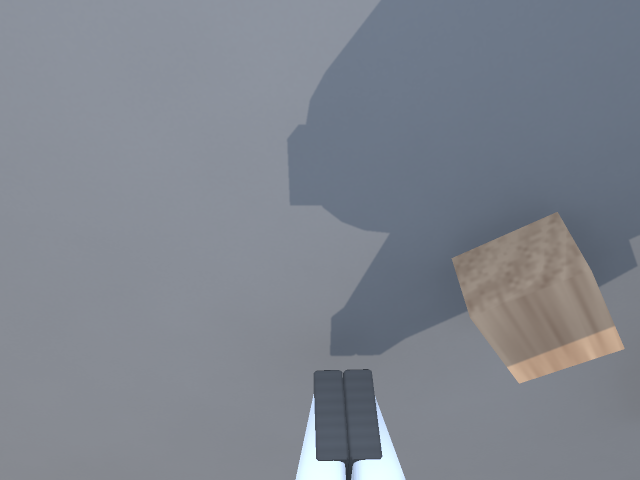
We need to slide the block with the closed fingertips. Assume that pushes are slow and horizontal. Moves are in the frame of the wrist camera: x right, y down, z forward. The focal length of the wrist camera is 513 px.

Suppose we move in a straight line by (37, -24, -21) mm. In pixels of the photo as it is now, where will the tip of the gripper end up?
(524, 299)

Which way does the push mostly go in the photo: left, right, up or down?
right

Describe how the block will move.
It slides, and turns clockwise by about 35° (seen from above).
